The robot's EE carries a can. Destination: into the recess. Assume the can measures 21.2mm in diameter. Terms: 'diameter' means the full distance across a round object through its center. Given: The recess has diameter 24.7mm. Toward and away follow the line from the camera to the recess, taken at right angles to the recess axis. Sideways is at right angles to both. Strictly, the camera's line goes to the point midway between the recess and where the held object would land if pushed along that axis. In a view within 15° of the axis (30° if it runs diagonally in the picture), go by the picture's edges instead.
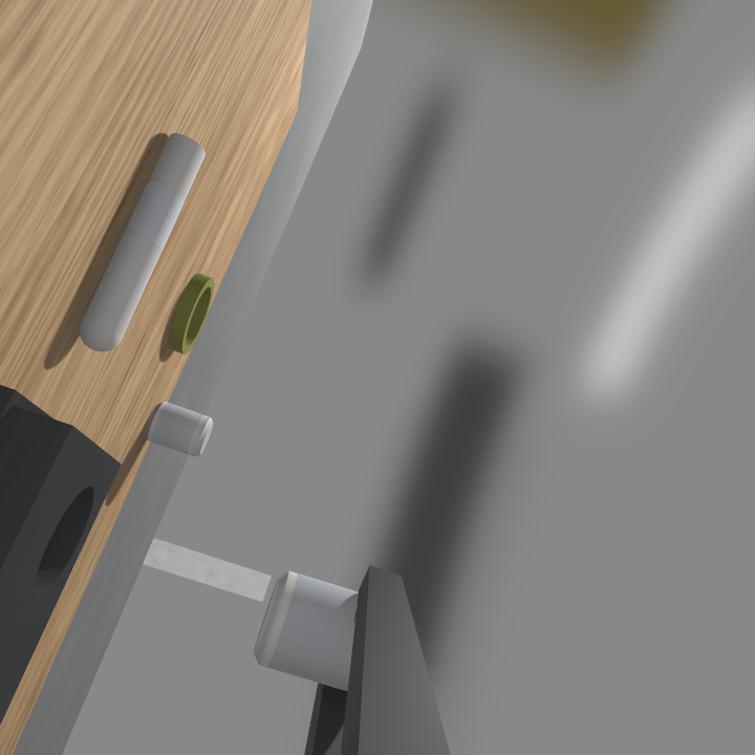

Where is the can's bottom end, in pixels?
[266, 613]
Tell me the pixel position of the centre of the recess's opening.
[66, 538]
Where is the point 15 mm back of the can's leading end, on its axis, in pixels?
[326, 632]
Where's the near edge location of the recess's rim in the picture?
[52, 533]
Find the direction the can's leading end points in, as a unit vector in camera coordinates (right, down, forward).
[-0.94, -0.32, -0.07]
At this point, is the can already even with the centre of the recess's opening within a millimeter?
no
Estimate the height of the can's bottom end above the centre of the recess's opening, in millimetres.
48.3
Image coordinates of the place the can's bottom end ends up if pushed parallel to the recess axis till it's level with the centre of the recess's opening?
[61, 549]
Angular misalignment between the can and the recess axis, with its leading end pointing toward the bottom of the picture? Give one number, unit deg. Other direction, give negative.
0
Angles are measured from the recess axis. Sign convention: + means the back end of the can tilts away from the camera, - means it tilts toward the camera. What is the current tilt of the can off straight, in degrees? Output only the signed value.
-4
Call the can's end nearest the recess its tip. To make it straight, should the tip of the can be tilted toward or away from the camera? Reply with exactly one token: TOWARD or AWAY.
TOWARD
